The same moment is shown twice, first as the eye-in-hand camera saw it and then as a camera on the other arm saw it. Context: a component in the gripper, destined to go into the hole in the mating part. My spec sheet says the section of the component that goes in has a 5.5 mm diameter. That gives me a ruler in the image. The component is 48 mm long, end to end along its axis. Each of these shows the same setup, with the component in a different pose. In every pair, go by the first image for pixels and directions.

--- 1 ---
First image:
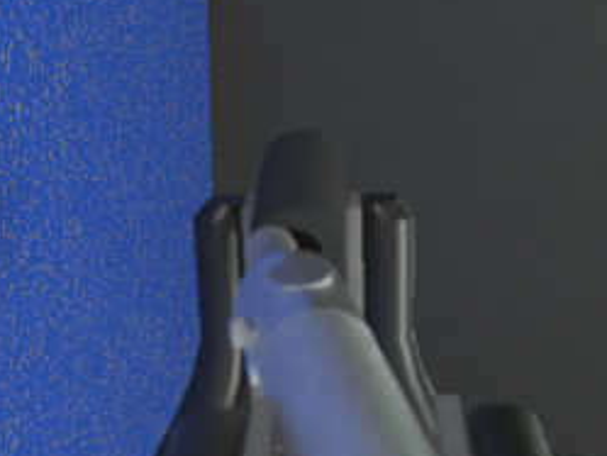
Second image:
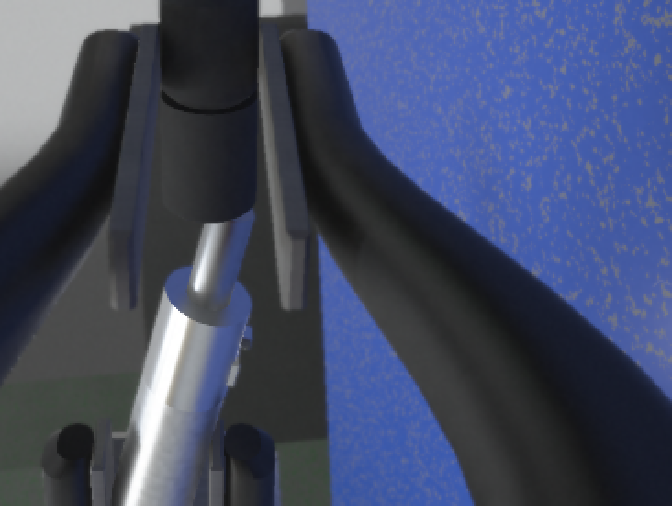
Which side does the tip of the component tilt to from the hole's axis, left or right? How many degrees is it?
13° left
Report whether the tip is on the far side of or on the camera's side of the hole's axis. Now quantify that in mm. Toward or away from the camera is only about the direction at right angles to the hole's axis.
1.1 mm to the camera's side
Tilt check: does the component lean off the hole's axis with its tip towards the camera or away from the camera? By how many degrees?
3° away
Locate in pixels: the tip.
(268, 249)
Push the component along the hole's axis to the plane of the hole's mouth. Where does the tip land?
(269, 241)

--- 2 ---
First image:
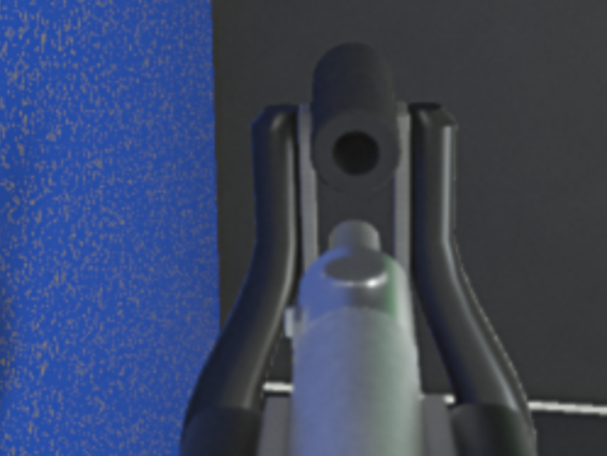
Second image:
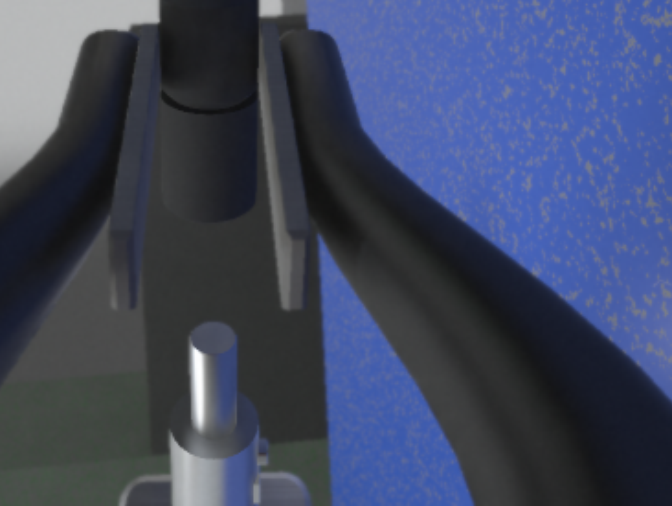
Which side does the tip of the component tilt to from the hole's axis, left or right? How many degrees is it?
1° right
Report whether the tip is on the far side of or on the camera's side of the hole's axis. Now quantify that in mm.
3.3 mm to the far side
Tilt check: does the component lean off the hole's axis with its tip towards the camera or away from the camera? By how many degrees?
3° away
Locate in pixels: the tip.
(354, 242)
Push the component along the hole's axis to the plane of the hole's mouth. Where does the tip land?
(352, 179)
